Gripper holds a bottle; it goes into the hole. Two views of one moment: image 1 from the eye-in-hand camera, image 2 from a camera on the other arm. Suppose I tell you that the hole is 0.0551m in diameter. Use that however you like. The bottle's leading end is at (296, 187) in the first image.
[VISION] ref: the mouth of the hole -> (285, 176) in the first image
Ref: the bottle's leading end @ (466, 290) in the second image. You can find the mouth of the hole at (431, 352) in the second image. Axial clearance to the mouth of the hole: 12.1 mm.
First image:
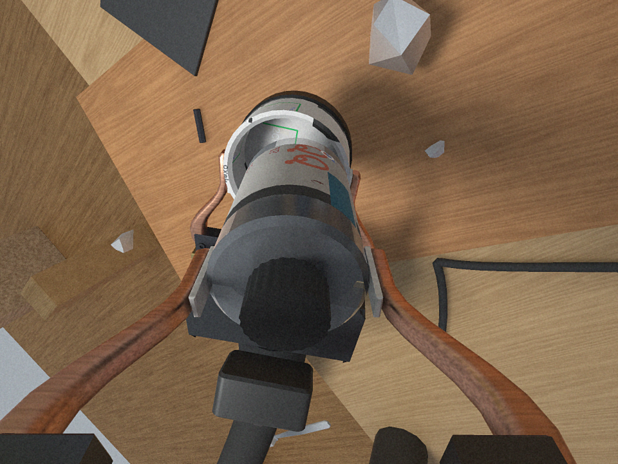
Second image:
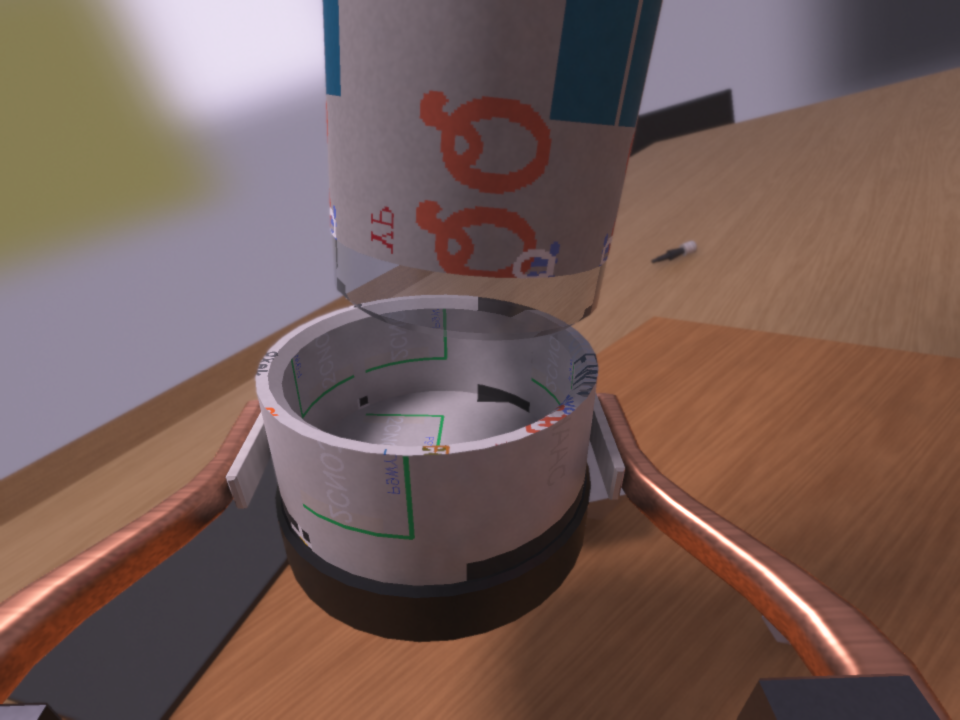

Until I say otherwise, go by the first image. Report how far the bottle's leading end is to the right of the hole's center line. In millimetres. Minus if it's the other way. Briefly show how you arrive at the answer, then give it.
Leading end at (296, 187), hole at (285, 176)
Gap along the axis ≈ 12.1 mm
Pushed straight in, it lands at (299, 176)
Its miss has a component of 13.4 px to the right
Scale that way ≈ 2.04 px/mm
Offset = 13.4 / 2.04 = 6.6 mm
Answer: 6.6
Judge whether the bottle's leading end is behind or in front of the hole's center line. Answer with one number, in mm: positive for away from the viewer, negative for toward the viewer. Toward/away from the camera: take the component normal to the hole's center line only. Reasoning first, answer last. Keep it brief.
The first image: leading end at (296, 187), hole at (285, 176)
The second image: leading end at (466, 290), hole at (431, 352)
Let g be the gap along the axis, d the offset away from the first image's camera, and s the offset to the right in the first image
s ≈ 6.6 mm
In the first image it looks 2.6 mm out along the axis: 0.43 g + 0.9 d - 0.04 s = 2.6
In the second image it looks 11.0 mm out along the axis: 0.89 g - 0.43 d - 0.12 s = 11.0
Solving: g = 12.0 mm, d = -2.6 mm
Answer: -2.6
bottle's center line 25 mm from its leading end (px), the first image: (294, 214)
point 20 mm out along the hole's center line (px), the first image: (278, 194)
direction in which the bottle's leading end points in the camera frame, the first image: [0.01, -0.55, 0.84]
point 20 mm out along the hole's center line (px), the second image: (426, 249)
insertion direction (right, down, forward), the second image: [0.00, 0.89, 0.46]
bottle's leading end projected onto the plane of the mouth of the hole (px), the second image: (467, 349)
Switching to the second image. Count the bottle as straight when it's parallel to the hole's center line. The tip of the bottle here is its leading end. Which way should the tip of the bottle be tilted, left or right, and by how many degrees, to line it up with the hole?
Right, 5 degrees
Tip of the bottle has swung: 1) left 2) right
1
